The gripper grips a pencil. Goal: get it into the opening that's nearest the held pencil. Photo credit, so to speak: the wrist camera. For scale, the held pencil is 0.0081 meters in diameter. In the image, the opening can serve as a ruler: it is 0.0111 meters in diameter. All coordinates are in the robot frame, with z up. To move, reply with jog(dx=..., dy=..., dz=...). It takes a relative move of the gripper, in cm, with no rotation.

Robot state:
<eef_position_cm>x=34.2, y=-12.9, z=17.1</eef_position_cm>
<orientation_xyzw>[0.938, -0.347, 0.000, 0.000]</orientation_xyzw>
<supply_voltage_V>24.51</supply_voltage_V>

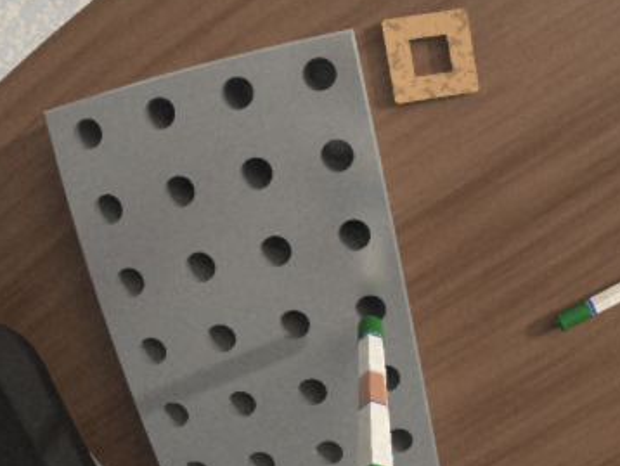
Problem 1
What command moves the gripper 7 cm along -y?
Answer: jog(dx=0.0, dy=-7.0, dz=0.0)
